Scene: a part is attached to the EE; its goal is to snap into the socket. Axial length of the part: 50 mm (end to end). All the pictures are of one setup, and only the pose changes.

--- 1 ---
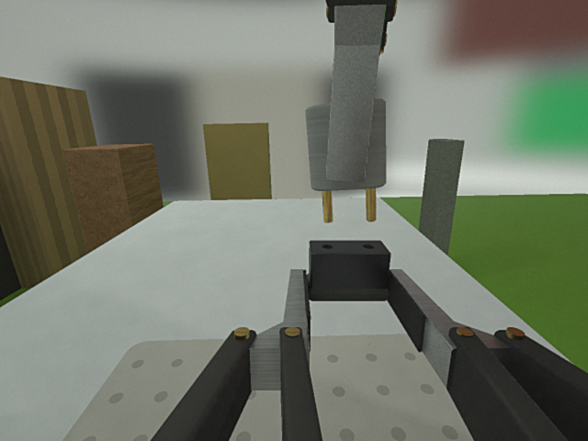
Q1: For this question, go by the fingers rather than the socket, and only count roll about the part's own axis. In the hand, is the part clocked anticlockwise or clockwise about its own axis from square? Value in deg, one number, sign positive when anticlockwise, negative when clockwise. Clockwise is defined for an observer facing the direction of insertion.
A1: 0
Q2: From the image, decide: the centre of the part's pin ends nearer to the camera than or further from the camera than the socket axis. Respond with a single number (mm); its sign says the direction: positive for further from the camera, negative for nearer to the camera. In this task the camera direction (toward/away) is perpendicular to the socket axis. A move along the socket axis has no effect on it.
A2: 0
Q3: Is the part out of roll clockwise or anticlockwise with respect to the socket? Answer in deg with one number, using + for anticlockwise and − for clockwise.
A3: -12
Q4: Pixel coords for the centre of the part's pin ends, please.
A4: (349, 221)
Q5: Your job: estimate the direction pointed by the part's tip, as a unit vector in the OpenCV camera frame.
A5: [0.09, 0.96, 0.26]

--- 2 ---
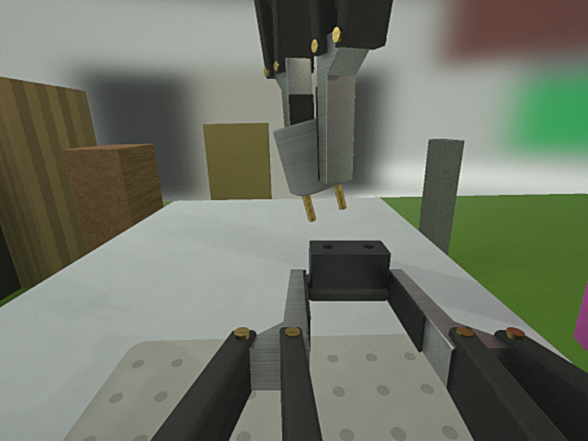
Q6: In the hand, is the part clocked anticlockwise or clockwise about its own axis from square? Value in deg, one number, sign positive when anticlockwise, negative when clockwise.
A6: -4
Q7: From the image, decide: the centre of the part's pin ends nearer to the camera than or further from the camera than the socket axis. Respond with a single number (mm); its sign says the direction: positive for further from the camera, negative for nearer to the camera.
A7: 25
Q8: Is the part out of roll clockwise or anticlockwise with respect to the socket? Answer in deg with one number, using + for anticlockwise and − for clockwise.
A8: 22
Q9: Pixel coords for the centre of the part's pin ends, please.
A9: (328, 214)
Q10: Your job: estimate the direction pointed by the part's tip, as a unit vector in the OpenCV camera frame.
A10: [0.26, 0.92, 0.29]

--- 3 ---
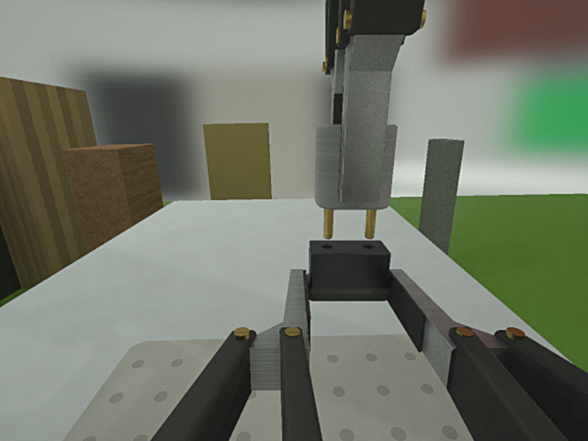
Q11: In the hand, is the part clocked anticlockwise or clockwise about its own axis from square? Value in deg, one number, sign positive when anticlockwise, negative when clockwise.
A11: 0
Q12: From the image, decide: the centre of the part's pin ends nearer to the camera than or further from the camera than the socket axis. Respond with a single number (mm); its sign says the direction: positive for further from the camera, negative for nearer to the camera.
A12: 0
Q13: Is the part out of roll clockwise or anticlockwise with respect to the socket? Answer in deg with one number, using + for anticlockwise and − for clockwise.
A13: 0
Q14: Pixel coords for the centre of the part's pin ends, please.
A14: (348, 237)
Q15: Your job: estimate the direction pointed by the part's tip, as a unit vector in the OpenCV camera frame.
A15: [0.00, 0.95, 0.30]

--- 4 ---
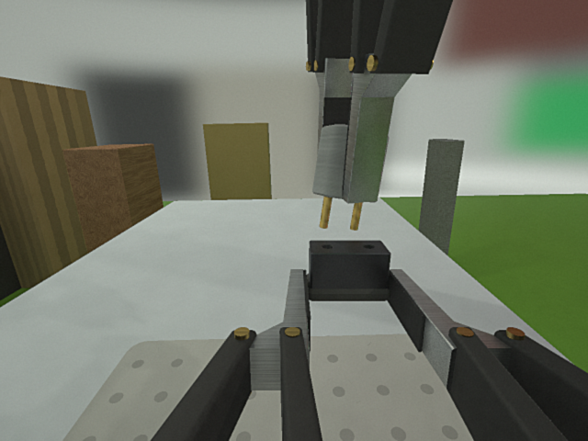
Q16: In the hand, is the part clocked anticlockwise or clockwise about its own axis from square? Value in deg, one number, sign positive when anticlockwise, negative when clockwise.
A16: 8
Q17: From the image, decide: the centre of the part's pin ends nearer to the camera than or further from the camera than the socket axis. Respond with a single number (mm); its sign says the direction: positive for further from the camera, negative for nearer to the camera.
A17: 18
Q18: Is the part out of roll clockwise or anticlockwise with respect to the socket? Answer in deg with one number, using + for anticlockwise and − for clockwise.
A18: 24
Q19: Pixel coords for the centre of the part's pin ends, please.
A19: (338, 229)
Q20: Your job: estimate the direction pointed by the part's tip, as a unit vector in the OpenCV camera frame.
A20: [-0.14, 0.98, 0.15]

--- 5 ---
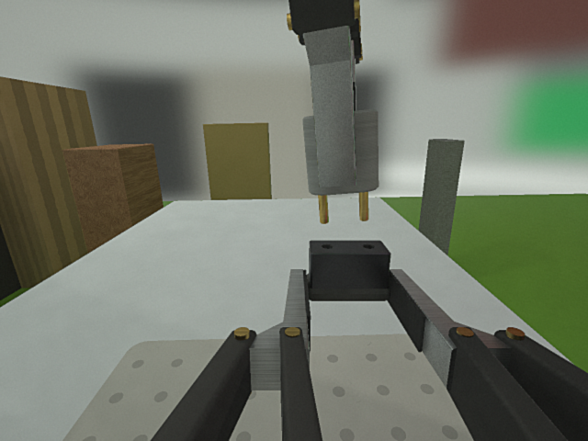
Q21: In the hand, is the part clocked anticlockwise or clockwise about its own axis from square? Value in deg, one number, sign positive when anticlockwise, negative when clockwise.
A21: 9
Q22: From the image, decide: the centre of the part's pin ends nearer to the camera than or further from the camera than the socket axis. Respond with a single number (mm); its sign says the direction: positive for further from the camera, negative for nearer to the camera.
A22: 9
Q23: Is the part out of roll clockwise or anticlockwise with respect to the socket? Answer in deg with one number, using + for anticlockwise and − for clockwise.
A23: -5
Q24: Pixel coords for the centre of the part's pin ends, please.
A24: (344, 221)
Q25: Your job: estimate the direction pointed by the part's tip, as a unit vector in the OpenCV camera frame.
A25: [0.10, 0.95, 0.30]

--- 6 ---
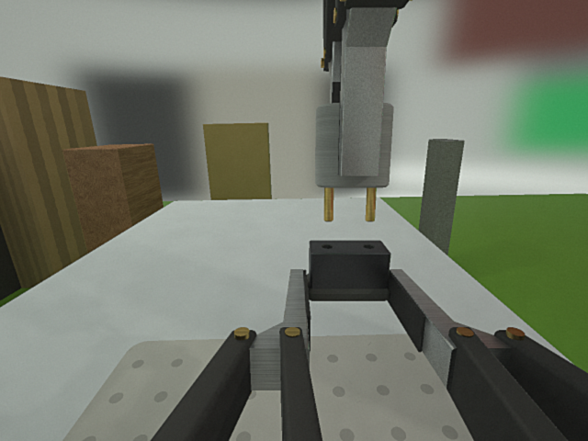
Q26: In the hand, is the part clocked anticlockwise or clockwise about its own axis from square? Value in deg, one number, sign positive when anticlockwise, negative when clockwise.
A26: -2
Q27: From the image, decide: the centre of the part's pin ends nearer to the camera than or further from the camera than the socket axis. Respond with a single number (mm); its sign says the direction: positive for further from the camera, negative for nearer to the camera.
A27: 3
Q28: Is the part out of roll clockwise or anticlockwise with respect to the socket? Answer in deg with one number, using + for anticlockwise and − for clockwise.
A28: -2
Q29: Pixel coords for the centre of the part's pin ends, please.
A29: (349, 221)
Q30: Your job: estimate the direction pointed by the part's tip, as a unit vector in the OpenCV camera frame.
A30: [0.00, 0.98, 0.20]

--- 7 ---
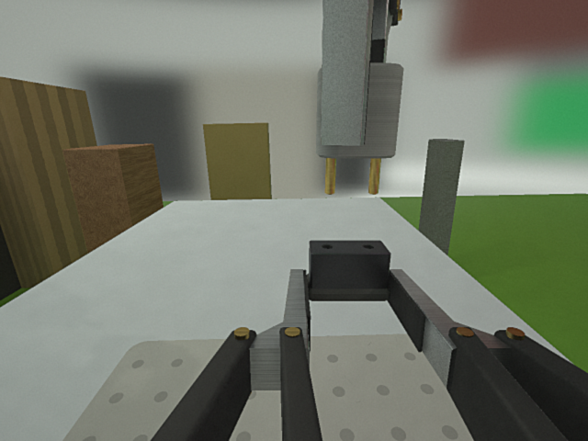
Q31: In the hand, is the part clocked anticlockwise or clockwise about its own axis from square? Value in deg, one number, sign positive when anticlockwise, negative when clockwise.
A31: 23
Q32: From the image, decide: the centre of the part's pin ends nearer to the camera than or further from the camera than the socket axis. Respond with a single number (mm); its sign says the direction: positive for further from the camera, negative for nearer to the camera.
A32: 0
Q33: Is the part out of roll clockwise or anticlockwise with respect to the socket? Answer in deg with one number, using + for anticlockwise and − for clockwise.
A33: 0
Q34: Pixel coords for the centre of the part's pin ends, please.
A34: (351, 193)
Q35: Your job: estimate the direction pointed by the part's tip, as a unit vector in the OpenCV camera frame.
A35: [0.00, 0.96, 0.30]

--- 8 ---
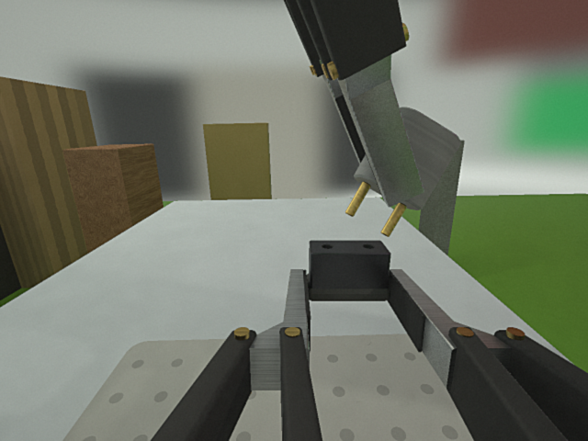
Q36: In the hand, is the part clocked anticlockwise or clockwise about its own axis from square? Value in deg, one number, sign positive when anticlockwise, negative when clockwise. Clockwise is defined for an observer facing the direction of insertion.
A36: -10
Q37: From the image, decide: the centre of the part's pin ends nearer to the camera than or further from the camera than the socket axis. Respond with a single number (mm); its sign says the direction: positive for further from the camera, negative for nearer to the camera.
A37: 2
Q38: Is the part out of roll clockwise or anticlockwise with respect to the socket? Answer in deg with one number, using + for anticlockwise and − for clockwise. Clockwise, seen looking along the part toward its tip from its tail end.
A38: -1
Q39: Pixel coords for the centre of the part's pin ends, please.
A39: (366, 225)
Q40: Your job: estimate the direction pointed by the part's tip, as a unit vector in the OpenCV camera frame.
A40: [-0.49, 0.87, 0.08]
